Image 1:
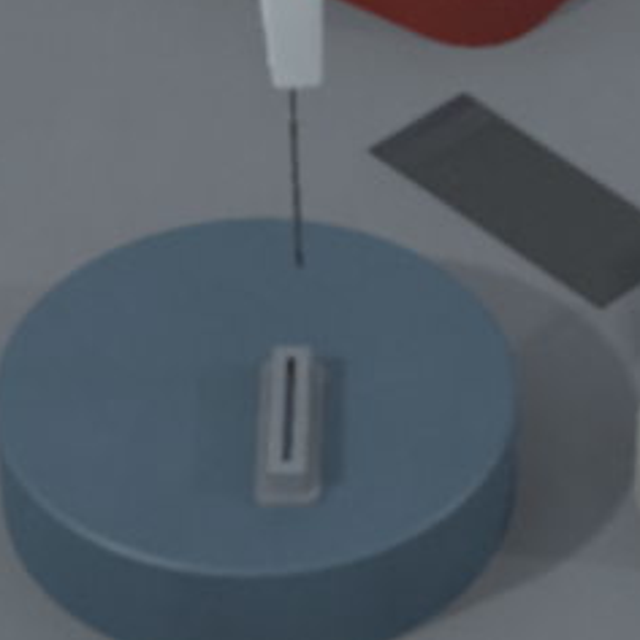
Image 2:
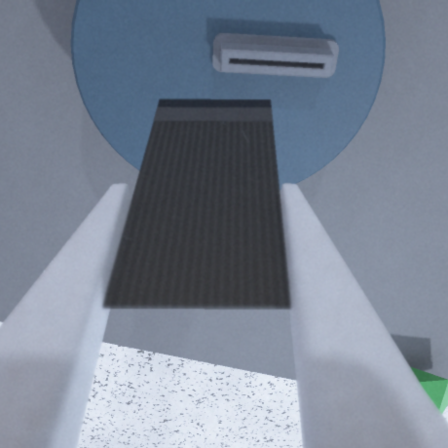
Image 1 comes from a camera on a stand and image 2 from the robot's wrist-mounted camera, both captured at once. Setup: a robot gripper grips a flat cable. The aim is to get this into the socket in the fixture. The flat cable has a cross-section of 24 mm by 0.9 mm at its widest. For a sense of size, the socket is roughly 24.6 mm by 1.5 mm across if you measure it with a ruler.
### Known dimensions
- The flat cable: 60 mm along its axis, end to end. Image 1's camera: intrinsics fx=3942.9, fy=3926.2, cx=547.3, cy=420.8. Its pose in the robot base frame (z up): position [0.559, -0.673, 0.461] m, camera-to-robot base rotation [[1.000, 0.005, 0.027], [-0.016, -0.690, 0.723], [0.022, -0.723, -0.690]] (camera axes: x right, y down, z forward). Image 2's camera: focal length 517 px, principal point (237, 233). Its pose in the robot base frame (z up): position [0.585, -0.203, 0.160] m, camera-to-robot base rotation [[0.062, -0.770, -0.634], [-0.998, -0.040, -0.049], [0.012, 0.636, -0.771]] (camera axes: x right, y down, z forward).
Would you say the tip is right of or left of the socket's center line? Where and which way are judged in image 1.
right
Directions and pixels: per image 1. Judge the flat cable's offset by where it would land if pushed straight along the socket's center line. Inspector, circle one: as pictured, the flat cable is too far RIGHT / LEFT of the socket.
Right
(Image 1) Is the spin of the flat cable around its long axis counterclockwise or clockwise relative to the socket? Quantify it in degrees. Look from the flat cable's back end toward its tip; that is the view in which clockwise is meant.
4 degrees counterclockwise
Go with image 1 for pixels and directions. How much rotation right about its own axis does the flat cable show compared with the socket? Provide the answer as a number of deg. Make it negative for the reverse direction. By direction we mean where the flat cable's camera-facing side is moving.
4
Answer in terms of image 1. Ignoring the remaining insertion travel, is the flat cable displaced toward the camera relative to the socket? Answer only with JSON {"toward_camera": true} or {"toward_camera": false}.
{"toward_camera": false}
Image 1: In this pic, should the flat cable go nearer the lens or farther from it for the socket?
Nearer
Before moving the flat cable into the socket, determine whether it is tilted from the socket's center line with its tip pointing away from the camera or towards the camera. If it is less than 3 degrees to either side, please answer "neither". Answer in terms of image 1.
neither
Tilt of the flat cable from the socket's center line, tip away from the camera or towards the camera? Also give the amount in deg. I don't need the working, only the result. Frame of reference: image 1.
1 degree towards
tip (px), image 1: (296, 218)
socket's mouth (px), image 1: (289, 407)
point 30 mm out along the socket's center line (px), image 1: (284, 265)
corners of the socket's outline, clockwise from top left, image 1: (287, 354), (296, 354), (291, 460), (282, 460)
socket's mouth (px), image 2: (276, 64)
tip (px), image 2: (215, 100)
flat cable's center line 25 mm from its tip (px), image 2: (209, 162)
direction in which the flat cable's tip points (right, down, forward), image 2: [0.01, -0.64, 0.77]
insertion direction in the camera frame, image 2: [-0.01, -0.64, 0.77]
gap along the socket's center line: 26.4 mm
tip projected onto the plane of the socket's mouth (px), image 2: (217, 55)
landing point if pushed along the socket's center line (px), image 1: (300, 341)
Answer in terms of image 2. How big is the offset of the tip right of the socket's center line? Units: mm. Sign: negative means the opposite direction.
-15.1
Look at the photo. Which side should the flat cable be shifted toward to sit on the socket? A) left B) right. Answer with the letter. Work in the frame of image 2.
B
